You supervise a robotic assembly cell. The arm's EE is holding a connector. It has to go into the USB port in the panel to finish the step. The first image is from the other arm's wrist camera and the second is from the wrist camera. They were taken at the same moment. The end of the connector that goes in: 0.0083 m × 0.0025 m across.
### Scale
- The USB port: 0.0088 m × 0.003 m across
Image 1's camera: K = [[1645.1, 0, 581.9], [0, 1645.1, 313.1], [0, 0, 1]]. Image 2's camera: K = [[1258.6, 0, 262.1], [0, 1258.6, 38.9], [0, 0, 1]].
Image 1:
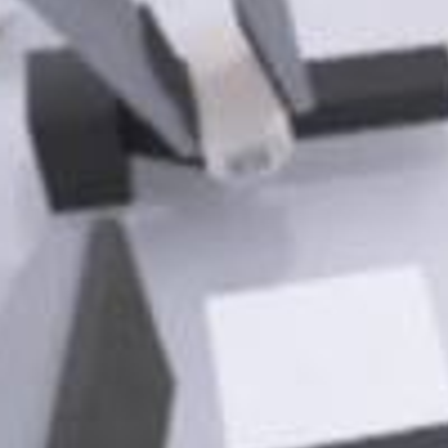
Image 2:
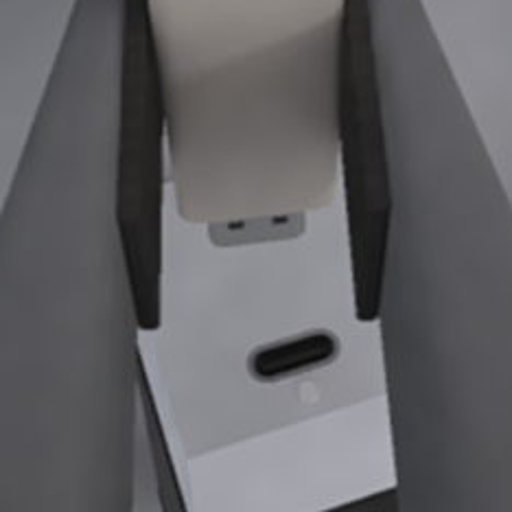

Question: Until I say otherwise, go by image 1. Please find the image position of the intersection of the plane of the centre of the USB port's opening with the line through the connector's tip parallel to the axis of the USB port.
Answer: (280, 316)
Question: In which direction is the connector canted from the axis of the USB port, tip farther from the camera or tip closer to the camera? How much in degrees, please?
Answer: closer, 3 degrees
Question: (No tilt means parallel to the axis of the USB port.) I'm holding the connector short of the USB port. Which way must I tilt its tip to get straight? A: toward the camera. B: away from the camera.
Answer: B
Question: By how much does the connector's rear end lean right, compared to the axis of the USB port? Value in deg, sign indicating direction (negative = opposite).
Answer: 0
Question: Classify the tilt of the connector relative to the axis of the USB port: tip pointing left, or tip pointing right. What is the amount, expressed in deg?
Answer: 0 degrees
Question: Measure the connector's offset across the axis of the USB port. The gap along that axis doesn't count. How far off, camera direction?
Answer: 1.3 mm too close to the camera.
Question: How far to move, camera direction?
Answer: 1.3 mm away from the camera.
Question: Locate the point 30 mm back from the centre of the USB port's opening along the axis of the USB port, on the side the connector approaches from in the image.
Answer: (281, 177)
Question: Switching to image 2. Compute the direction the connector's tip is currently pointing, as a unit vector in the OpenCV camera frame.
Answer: [0.03, 0.67, 0.74]
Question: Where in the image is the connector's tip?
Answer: (257, 232)
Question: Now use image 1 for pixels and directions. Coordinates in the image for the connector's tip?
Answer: (255, 183)
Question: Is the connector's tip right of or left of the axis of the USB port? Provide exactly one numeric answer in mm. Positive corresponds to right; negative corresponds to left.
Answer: -4.0
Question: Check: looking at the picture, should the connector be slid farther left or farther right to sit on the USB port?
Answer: Farther right
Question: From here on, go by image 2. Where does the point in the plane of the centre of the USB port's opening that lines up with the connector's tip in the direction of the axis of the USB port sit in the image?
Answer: (259, 376)
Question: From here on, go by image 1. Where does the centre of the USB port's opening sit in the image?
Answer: (310, 317)
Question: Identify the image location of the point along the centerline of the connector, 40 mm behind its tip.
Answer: (225, 34)
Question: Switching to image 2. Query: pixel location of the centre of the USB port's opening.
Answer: (293, 355)
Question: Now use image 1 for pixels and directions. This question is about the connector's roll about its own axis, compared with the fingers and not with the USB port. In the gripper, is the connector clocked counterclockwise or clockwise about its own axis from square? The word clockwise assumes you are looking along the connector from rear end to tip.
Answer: counterclockwise
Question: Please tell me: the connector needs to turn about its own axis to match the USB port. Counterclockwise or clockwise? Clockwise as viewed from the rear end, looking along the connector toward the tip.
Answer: counterclockwise
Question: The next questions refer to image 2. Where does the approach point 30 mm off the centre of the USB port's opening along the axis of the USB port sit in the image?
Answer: (298, 198)
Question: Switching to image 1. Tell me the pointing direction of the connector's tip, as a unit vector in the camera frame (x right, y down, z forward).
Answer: [0.26, 0.68, -0.69]
